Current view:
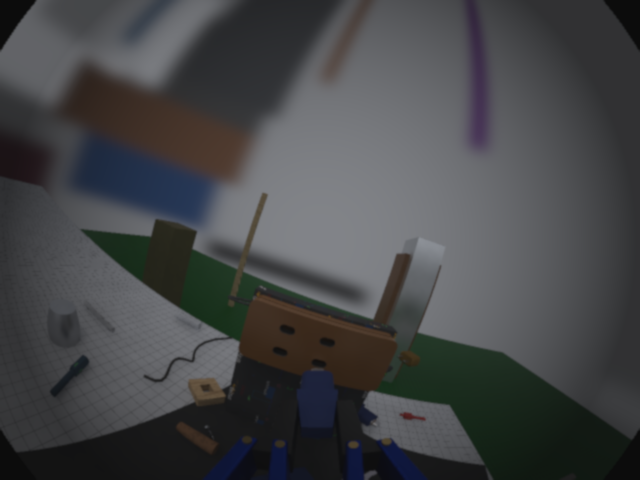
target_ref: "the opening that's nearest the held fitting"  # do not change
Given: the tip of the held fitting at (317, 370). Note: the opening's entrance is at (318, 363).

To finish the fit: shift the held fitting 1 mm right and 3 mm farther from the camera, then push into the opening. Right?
No. That move goes the wrong way. Twist the held fitting 18° clockwise, as seen from its tail end. Move the held fitting 1 mm right and 3 mm closer to the camera. Then slide it straight in.
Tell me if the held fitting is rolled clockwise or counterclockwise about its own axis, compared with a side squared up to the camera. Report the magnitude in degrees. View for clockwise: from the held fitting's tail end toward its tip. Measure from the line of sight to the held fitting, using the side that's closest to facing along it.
0°
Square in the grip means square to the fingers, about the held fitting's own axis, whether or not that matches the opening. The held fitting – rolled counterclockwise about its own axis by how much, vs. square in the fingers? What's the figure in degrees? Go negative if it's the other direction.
0
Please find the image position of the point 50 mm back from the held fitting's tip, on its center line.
(317, 411)
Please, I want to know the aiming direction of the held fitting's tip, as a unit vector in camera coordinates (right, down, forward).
[0.00, 0.01, 1.00]
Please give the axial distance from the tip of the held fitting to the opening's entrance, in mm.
7 mm
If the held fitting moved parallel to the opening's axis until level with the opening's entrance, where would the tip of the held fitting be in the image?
(317, 366)
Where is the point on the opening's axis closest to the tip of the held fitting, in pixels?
(318, 368)
